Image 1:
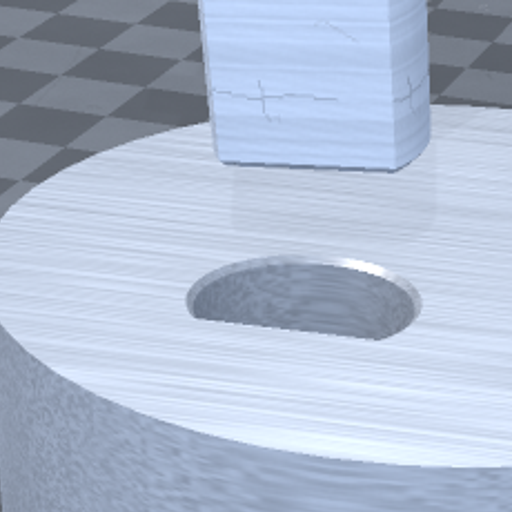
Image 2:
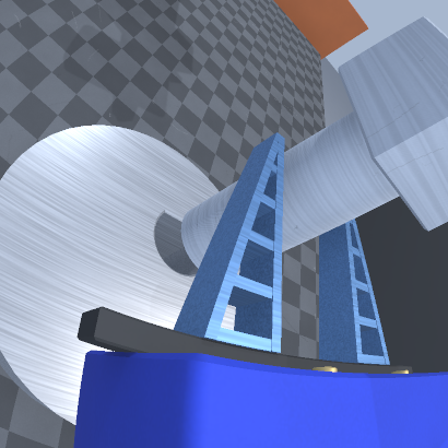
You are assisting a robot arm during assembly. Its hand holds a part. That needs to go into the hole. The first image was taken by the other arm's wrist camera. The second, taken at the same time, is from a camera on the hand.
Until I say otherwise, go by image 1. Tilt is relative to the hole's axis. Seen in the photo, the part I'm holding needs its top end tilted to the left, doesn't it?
No

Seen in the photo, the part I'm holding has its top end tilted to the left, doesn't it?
Yes

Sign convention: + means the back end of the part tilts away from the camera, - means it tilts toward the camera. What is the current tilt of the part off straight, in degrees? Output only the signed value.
-3

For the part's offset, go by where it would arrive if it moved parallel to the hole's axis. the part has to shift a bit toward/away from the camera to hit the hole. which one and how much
toward, 7.8 mm

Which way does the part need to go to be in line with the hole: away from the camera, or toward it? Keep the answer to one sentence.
It needs to go toward the camera.

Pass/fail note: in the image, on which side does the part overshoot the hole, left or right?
Right
